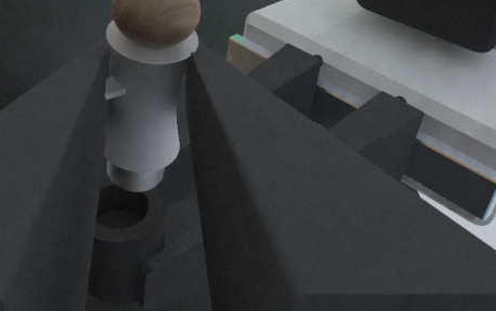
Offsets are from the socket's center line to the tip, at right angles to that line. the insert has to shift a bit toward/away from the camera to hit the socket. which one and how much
away, 4.1 mm

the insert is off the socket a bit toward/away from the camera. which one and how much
toward, 4.1 mm

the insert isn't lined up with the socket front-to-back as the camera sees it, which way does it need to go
back, away from the camera

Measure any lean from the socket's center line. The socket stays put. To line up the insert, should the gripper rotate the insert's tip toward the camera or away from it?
Rotate the tip 4° toward the camera.

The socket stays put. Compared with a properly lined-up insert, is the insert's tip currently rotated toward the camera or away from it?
The tip is rotated 4° away from the camera.

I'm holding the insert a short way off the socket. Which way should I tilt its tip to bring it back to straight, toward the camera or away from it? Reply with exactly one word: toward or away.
toward

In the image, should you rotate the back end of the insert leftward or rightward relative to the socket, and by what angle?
Leftward, 6°

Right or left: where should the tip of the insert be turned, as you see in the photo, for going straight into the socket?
right

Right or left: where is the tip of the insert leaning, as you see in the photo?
left

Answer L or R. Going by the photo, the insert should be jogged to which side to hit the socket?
L
